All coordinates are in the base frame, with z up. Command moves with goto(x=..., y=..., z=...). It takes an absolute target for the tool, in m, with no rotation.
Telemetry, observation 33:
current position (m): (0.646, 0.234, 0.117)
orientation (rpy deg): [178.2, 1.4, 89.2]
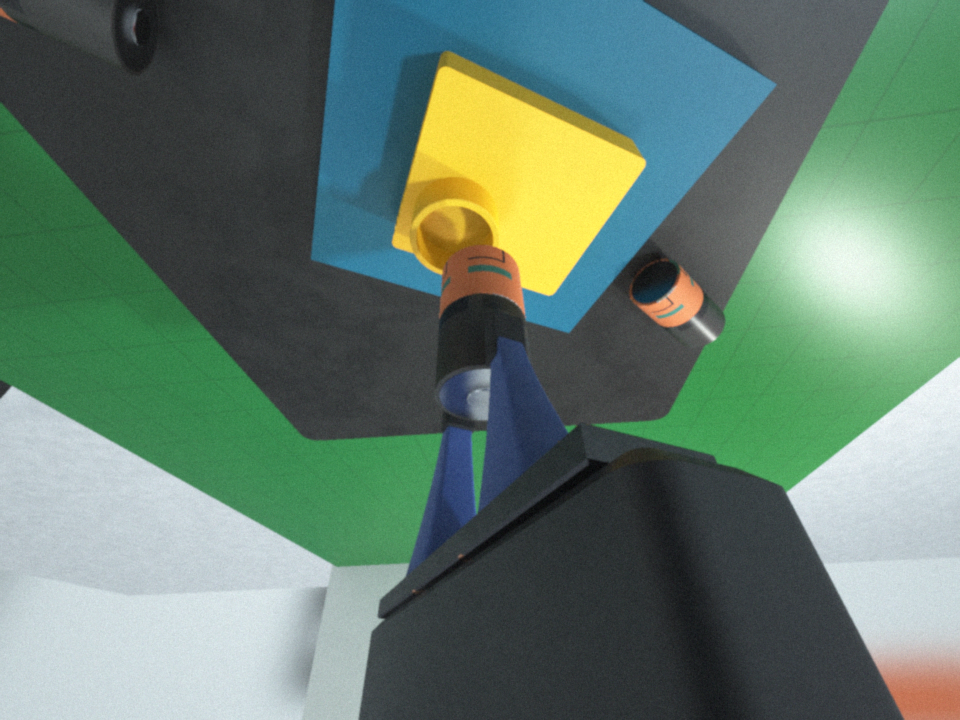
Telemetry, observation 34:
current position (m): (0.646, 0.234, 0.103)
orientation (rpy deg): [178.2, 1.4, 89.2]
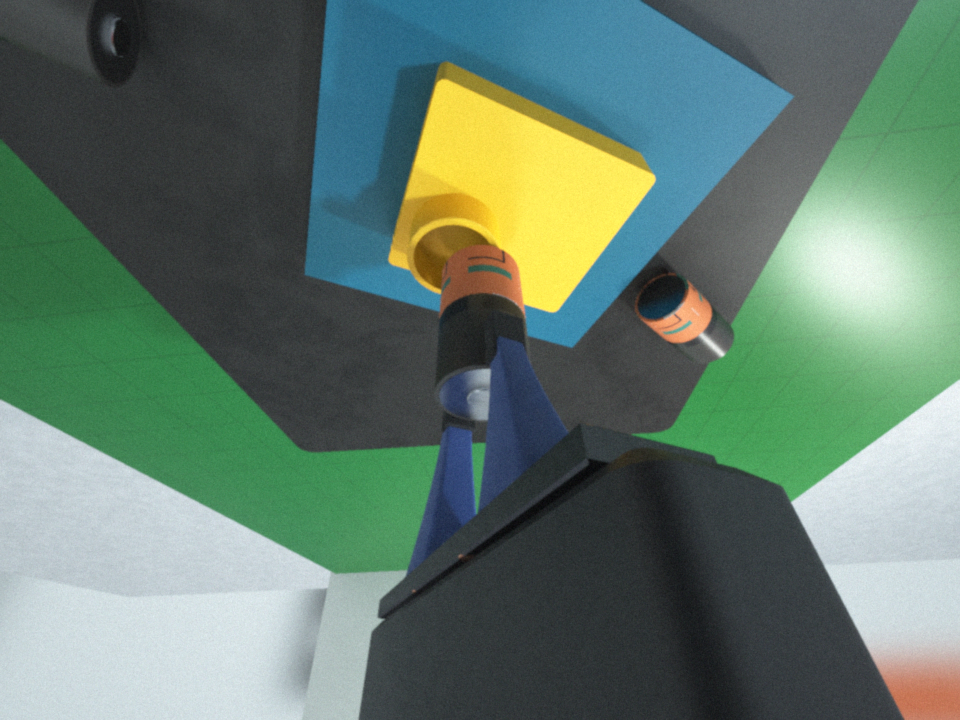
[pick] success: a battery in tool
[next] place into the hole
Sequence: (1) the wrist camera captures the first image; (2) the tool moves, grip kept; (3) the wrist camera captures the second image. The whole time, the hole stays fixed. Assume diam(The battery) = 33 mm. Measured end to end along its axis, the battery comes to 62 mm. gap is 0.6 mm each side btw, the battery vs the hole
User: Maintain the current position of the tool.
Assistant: goto(x=0.646, y=0.234, z=0.103)
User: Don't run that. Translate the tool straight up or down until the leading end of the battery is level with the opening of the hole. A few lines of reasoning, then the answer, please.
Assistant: Now at (0.646, 0.234, 0.103)
Move by (0.000, 0.000, -0.004)
x: 0.646 + 0.000 = 0.646
y: 0.234 + 0.000 = 0.234
z: 0.103 - 0.004 = 0.099
Answer: goto(x=0.646, y=0.234, z=0.099)
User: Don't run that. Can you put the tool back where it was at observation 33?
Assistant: goto(x=0.646, y=0.234, z=0.117)
